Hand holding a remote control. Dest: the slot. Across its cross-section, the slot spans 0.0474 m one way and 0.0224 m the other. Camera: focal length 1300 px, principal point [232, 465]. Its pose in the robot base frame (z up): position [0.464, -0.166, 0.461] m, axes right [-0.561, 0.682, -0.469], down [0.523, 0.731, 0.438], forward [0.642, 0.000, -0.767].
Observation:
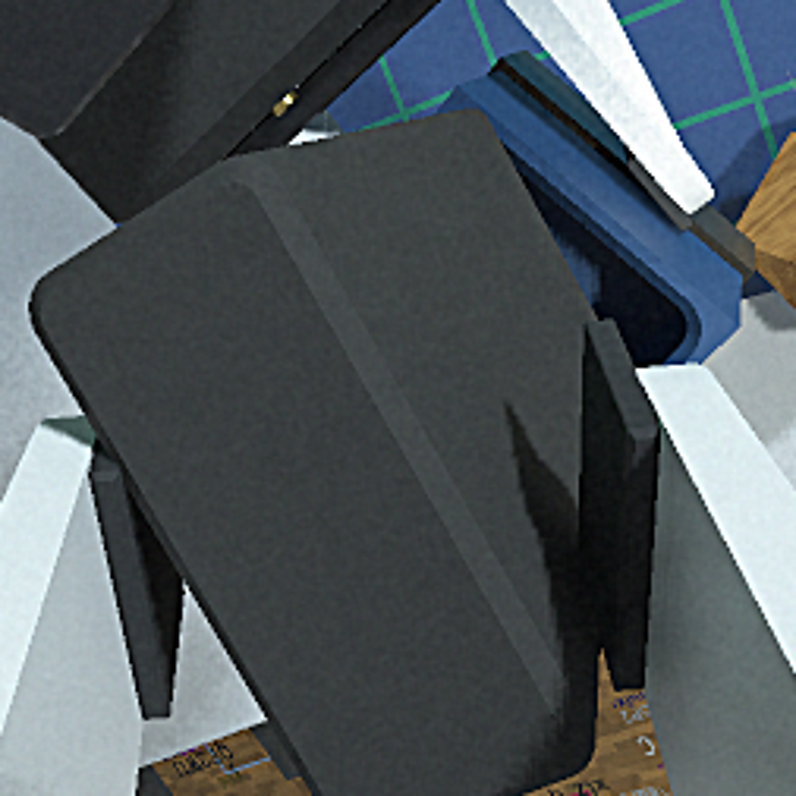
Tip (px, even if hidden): [493, 264]
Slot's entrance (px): [529, 280]
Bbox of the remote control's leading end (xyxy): [379, 113, 608, 407]
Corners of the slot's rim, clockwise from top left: [459, 123], [700, 328], [595, 432], [368, 236]
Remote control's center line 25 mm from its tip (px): [475, 289]
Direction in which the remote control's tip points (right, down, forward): [0.28, -0.28, 0.92]
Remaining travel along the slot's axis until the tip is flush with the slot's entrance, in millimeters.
Hard to tell when looking along the axis: probably 0 to 19 mm. A side view would help.
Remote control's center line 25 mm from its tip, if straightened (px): [460, 300]
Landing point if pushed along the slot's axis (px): [500, 256]
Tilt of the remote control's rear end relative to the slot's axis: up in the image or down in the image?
Up
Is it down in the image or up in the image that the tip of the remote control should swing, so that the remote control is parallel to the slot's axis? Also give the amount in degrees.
4 degrees up
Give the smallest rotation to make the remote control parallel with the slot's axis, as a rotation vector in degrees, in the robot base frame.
[1, 5, 0]
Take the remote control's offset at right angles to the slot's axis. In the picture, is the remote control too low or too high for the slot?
It's too high in the picture.
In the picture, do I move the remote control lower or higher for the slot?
Move it lower in the picture.
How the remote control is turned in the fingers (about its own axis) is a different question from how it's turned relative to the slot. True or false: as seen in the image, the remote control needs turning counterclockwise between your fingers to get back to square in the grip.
False
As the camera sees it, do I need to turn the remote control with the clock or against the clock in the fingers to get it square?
with
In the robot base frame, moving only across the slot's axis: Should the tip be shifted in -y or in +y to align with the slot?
+y
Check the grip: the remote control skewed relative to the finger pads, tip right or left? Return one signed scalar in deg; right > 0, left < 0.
12
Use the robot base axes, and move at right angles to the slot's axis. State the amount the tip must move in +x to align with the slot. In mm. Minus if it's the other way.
-0.7
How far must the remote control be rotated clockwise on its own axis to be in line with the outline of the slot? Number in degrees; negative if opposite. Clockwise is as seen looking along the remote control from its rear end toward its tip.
-20
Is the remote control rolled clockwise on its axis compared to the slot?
Yes
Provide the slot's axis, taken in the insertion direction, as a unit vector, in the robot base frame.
[0.20, 0.00, -0.98]
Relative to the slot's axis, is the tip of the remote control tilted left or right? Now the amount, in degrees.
4 degrees left
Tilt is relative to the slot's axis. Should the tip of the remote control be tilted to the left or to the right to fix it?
The tip should be tilted to the right.
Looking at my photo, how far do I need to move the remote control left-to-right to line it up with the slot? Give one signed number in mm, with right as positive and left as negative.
+4.7 mm
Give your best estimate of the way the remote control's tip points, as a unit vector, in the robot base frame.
[0.29, -0.01, -0.96]
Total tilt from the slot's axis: 6 degrees
